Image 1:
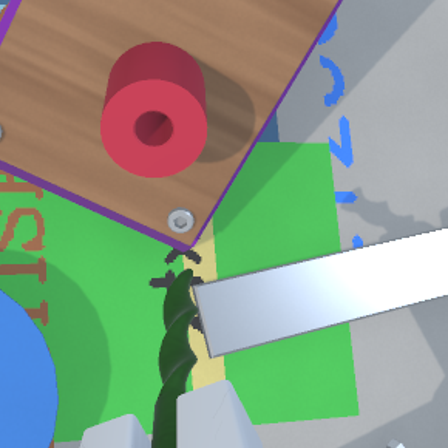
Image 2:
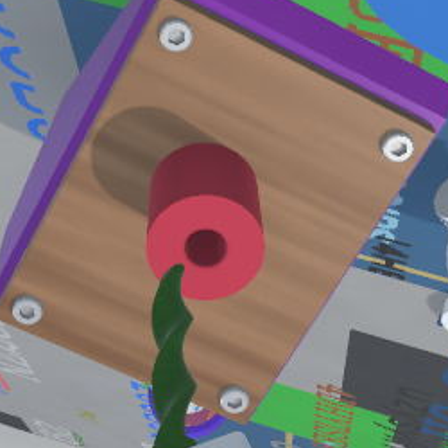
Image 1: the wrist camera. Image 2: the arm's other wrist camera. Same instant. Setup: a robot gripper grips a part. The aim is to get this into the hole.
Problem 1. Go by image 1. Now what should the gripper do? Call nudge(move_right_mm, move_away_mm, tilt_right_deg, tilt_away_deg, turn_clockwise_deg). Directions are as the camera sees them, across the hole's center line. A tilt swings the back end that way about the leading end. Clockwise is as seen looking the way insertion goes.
nudge(-6.0, -13.6, 2, 4, 0)
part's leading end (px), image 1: [182, 281]
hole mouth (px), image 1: [153, 129]
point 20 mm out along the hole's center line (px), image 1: [151, 173]
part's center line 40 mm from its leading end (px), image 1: [175, 418]
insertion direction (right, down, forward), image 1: [-0.02, -0.42, 0.91]
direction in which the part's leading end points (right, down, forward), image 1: [0.00, -0.36, 0.93]
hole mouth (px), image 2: [205, 248]
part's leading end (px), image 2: [171, 278]
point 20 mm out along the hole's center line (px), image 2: [207, 307]
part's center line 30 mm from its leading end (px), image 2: [174, 412]
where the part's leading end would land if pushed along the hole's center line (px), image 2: [173, 178]
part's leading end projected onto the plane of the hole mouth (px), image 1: [182, 192]
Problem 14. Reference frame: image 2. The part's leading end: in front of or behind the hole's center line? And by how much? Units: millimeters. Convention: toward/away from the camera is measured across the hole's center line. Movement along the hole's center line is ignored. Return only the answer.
in front, 13.8 mm
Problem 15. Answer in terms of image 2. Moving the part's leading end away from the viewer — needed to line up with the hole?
yes
